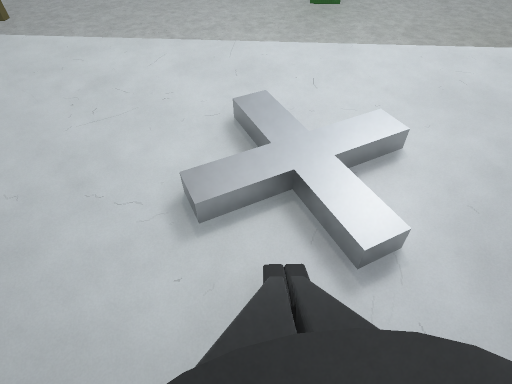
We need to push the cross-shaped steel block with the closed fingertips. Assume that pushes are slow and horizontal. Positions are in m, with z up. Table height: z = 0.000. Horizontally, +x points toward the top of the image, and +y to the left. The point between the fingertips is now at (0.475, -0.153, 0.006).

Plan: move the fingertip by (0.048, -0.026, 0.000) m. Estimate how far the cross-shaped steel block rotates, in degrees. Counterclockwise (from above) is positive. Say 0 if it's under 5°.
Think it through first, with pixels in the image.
The push goes from (283, 275) to (327, 192).
In the image, it goes mostly up.
The center of mass is at (301, 159).
The push's line passes right of the center of mass.
Pushing up, right of the center of mass, turns it counterclockwise.
Answer: 15

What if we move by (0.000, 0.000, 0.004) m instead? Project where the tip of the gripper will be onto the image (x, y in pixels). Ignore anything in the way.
(284, 269)
